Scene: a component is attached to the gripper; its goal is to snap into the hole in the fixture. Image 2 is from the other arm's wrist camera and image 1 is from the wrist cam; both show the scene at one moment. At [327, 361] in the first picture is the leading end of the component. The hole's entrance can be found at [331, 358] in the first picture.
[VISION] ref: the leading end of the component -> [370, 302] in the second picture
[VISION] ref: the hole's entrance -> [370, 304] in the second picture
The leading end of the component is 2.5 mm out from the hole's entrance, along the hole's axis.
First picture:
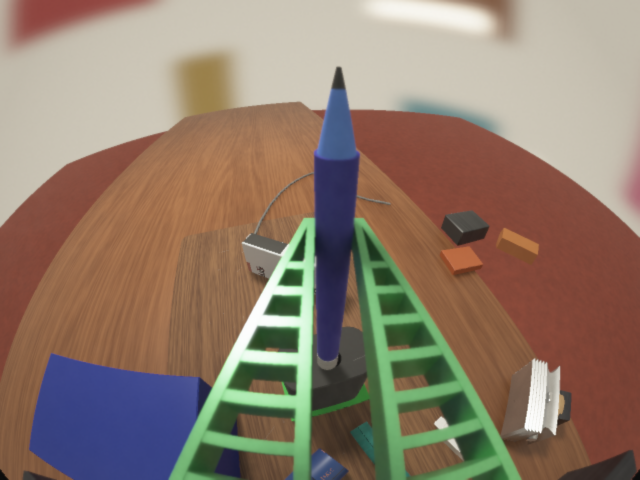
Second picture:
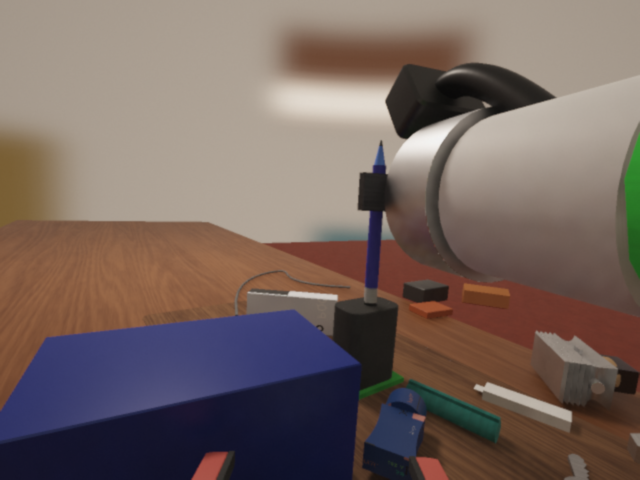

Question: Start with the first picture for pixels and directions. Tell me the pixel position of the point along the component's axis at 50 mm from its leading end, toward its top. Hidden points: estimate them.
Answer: [330, 301]

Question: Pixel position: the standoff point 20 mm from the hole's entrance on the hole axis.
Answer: [333, 341]

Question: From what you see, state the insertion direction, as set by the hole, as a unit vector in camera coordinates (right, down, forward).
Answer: [0.00, 0.78, 0.62]

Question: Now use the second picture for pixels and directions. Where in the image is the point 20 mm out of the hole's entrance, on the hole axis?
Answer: [372, 278]

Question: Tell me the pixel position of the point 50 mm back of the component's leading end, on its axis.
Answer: [374, 234]

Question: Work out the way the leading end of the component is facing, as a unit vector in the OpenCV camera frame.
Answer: [-0.05, 0.99, 0.11]

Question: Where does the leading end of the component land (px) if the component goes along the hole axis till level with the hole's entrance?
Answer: [369, 305]

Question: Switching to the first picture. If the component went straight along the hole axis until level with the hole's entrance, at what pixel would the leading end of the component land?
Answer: [327, 363]

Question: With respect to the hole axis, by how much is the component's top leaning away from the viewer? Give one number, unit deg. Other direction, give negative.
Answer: 1.3

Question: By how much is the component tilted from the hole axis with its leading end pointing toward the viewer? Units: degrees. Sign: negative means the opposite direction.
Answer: 1.3

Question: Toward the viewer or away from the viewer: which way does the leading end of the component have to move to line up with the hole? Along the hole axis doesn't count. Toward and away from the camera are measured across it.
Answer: away

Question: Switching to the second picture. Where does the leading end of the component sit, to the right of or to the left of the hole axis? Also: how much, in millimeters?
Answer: left, 0.5 mm
